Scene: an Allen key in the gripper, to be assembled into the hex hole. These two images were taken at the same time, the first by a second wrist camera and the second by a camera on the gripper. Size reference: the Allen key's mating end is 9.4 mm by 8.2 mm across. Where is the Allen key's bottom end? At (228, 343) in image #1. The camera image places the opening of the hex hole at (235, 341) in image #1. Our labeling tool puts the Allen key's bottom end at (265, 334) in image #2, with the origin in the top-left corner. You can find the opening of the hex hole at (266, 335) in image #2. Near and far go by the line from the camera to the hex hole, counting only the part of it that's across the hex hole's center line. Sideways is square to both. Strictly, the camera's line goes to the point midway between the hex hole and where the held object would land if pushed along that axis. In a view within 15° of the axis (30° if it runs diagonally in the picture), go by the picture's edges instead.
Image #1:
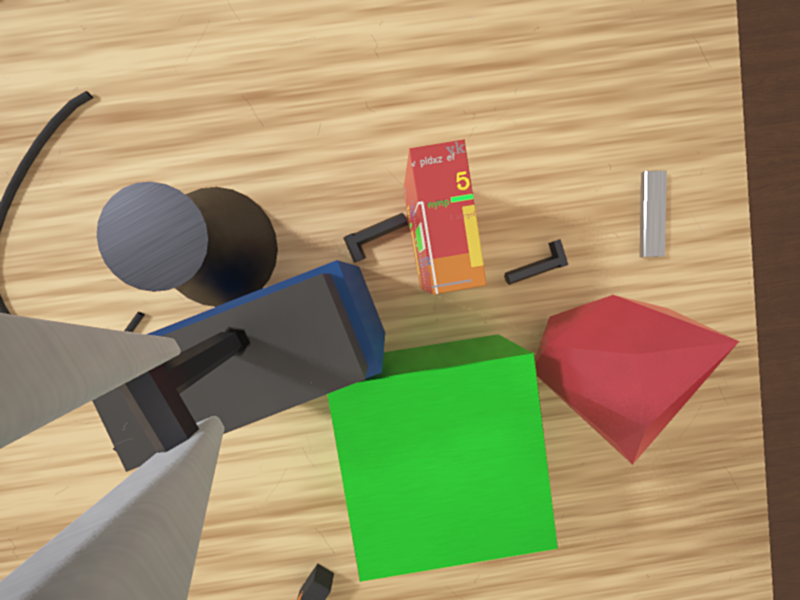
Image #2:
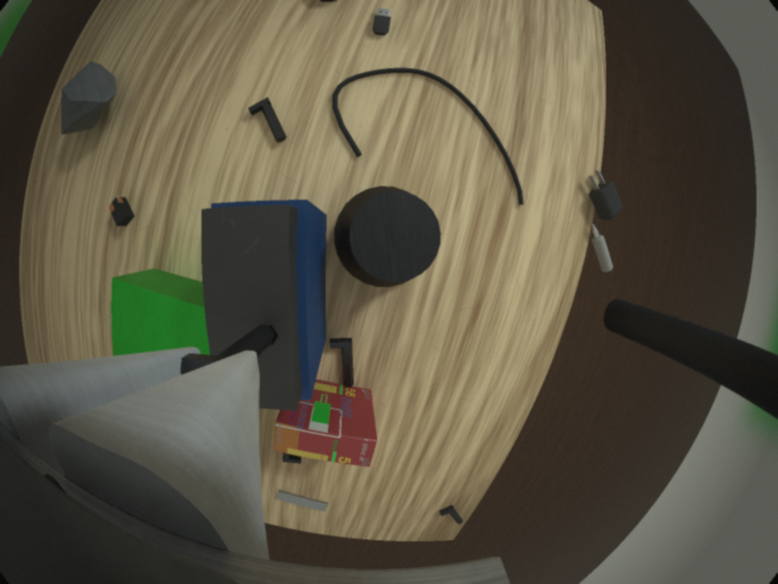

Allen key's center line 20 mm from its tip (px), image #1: (196, 362)
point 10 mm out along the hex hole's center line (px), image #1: (221, 347)
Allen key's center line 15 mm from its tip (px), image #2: (252, 345)
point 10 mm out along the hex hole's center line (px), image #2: (259, 343)
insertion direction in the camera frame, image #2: [-0.11, -0.18, 0.98]
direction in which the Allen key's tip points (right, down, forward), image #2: [-0.03, -0.16, 0.99]
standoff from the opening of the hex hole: 2.0 mm
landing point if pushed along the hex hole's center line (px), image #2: (266, 332)
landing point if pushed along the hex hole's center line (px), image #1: (231, 342)
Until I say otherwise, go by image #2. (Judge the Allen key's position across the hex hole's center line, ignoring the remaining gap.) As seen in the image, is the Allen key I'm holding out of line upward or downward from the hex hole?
upward
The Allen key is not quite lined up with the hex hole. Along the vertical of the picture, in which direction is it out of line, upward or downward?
Upward
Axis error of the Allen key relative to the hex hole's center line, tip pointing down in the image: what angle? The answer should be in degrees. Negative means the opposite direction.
2
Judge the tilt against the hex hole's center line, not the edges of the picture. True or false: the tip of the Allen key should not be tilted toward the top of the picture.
False
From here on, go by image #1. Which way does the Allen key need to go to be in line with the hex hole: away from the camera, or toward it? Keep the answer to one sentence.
It needs to go toward the camera.
